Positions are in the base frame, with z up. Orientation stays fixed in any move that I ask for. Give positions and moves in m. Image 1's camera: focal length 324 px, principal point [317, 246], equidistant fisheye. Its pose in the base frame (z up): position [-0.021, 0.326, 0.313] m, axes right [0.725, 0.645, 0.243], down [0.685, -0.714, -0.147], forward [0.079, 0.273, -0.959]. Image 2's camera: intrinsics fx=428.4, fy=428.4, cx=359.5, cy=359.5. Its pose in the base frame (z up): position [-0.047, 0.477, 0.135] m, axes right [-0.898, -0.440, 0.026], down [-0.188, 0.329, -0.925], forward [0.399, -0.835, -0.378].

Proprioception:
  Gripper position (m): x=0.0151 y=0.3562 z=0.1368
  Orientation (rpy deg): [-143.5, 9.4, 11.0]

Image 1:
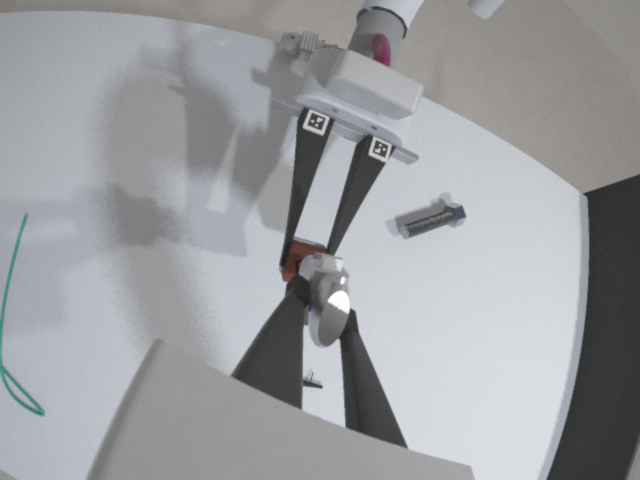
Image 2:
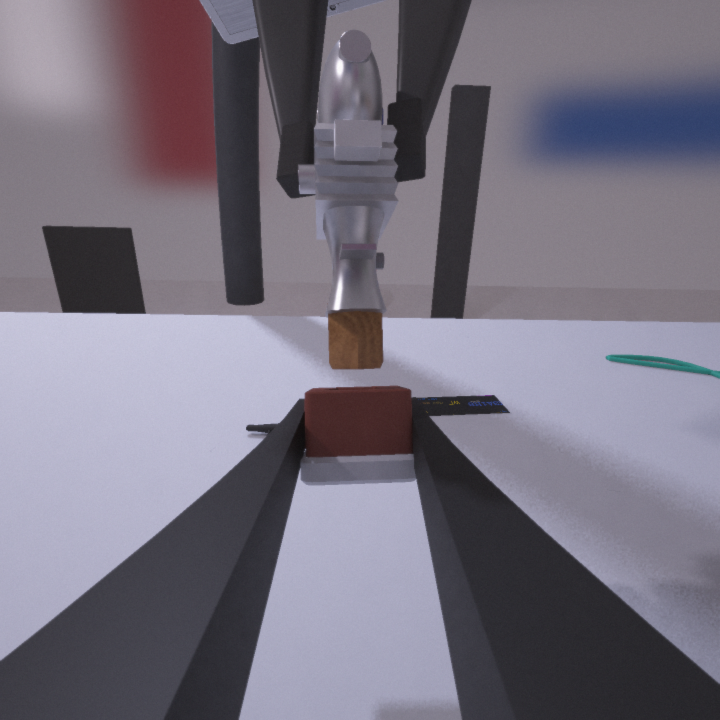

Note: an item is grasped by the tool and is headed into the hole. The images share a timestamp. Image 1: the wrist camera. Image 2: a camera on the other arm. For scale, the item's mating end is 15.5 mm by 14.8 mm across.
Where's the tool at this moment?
x=0.0151 y=0.3562 z=0.1368

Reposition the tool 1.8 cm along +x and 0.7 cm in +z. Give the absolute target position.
x=0.0331 y=0.3562 z=0.1438
